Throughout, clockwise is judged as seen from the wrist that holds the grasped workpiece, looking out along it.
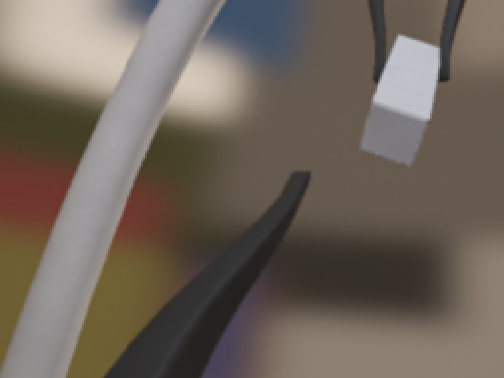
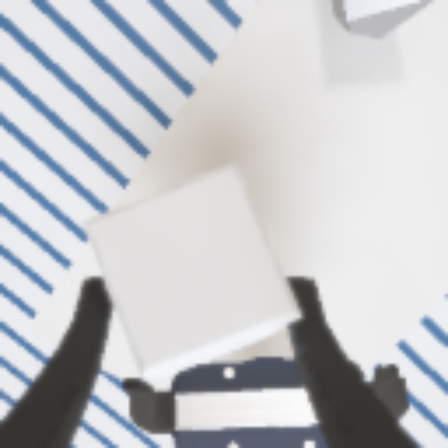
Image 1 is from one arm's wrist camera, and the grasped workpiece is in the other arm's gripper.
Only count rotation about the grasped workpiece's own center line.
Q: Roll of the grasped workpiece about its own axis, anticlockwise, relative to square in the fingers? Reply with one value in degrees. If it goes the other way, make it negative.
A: 21.5
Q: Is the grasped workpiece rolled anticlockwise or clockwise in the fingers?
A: Anticlockwise
